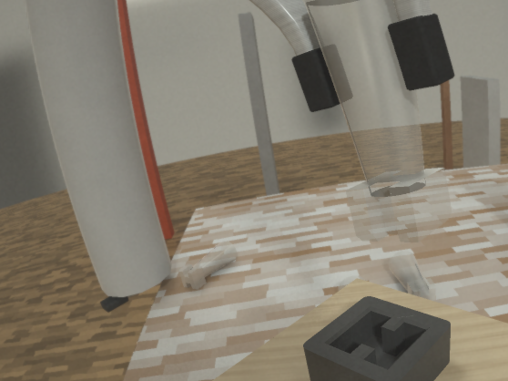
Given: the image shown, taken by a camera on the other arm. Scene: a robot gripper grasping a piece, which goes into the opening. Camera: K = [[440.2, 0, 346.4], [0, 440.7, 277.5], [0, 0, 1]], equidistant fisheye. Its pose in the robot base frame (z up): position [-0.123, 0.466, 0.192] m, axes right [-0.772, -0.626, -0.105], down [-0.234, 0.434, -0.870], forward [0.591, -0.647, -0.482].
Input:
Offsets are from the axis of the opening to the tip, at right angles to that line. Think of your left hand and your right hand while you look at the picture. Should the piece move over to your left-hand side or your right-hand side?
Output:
It should move over to the left-hand side.
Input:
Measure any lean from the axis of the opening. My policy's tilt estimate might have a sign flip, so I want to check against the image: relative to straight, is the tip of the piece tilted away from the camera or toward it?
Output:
The tip is tilted toward the camera.
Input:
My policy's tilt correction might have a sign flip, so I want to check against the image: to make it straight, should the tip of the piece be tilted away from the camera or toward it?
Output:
The tip should be tilted away from the camera.
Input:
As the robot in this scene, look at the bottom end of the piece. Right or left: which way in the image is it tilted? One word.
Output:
right
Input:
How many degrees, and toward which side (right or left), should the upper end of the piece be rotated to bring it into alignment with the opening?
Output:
7.3° to the right
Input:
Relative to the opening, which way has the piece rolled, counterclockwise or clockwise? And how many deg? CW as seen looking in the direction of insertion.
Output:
Counterclockwise, 2.0 deg
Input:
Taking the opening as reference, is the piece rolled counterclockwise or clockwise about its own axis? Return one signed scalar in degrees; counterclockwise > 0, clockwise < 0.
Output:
2.0
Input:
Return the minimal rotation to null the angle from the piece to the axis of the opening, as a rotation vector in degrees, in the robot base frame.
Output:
[-1, -10, 0]
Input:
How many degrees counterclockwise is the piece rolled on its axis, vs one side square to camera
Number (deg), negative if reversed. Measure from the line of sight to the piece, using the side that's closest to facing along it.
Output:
-34.0
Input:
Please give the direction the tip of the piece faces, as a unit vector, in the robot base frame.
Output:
[-0.17, 0.01, -0.99]
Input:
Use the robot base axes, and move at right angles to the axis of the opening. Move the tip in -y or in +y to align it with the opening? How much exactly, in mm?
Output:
+y, 5.9 mm
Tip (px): [406, 230]
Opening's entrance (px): [378, 334]
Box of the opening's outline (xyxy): [330, 310, 424, 363]
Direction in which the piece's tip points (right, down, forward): [0.22, 0.90, 0.37]
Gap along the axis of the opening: 34.0 mm
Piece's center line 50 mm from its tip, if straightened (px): [392, 38]
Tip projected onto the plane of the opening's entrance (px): [410, 332]
